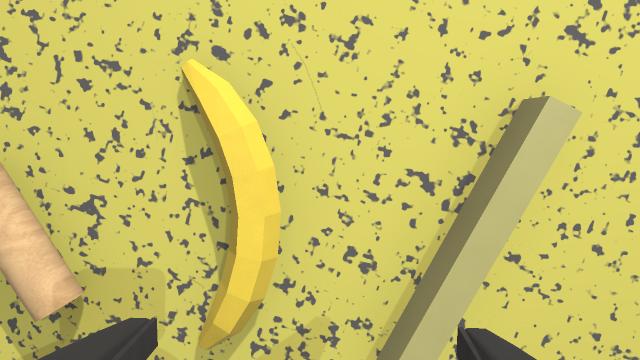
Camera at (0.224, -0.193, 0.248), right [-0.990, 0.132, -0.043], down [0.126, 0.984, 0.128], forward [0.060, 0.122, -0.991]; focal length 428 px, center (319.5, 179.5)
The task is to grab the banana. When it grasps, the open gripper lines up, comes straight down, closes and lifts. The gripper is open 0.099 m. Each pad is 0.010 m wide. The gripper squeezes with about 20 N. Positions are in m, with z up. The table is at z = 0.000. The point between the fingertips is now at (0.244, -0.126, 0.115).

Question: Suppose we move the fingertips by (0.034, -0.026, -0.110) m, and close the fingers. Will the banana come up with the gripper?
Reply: Yes.
